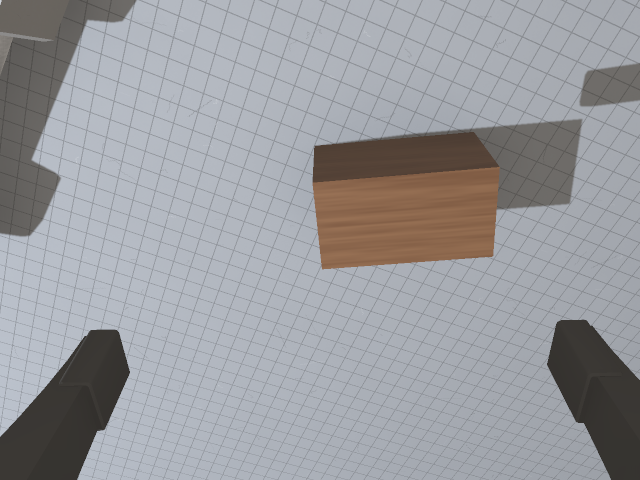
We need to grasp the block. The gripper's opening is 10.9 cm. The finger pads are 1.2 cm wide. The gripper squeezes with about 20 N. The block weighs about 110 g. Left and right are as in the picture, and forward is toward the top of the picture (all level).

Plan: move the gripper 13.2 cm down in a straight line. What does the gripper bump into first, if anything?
The block
